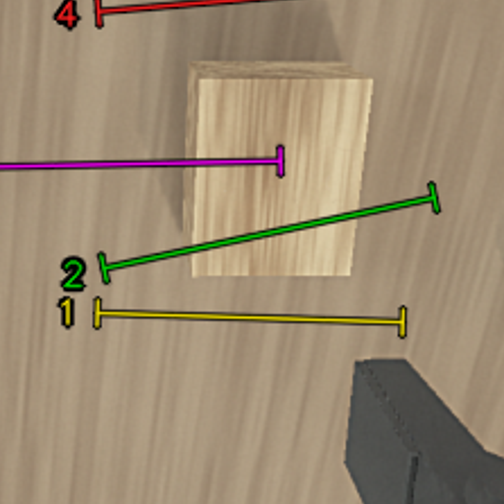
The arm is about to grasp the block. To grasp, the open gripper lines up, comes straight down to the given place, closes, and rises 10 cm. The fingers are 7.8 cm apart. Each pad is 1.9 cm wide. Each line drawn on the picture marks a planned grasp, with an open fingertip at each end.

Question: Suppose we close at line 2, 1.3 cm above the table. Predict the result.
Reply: It's held firmly, and lifts cleanly.
